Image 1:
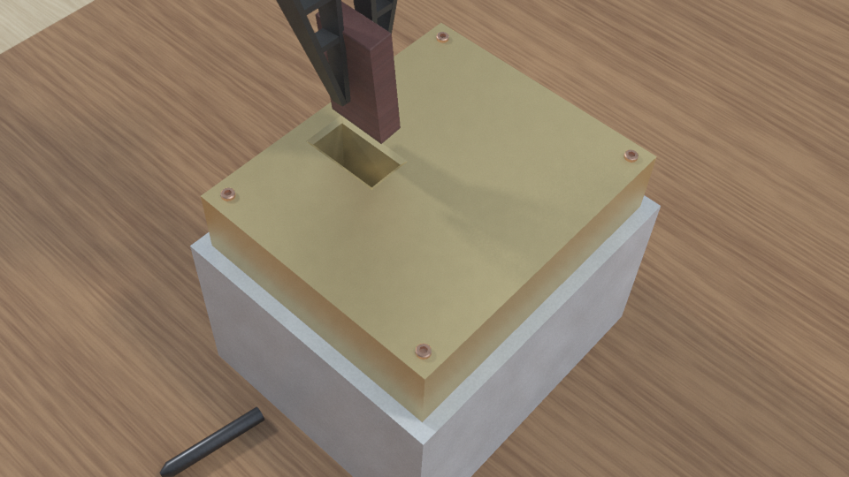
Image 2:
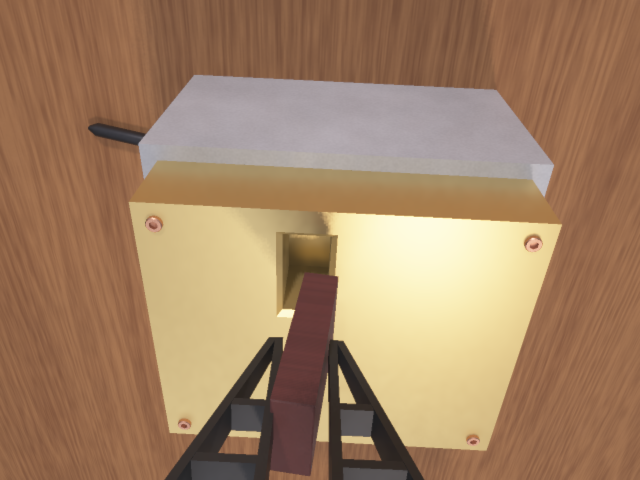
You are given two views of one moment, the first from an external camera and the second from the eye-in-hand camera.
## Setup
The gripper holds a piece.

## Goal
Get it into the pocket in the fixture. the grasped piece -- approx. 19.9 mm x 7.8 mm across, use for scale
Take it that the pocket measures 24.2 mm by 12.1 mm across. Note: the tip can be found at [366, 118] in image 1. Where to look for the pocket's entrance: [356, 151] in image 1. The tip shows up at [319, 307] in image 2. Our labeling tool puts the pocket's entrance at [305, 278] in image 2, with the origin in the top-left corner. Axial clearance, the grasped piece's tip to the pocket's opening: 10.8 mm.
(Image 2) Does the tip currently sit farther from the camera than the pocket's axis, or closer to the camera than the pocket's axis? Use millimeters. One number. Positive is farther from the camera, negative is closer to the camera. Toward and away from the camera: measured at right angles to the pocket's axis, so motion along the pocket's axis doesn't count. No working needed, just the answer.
0.2
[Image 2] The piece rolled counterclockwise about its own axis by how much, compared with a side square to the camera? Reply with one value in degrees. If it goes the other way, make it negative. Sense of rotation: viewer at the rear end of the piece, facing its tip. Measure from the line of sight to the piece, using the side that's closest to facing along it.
6
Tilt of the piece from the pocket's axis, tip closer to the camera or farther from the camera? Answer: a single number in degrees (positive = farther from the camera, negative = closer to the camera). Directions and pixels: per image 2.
0
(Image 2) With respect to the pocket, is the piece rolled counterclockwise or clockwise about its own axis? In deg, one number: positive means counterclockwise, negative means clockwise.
-1
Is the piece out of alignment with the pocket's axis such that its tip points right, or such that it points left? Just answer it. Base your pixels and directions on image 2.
right
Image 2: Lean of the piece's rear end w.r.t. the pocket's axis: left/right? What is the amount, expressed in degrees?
left, 6°
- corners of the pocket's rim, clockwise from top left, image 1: [312, 141], [341, 119], [400, 161], [371, 184]
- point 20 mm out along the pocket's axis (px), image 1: [354, 103]
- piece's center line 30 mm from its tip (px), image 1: [355, 45]
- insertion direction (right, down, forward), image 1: [-0.03, 0.61, 0.79]
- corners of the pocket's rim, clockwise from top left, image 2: [281, 237], [331, 239], [327, 315], [281, 312]
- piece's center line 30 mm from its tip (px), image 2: [298, 405]
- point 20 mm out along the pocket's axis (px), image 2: [300, 331]
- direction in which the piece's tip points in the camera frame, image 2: [0.14, -0.53, 0.84]
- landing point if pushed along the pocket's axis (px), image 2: [321, 279]
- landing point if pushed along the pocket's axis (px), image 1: [366, 144]
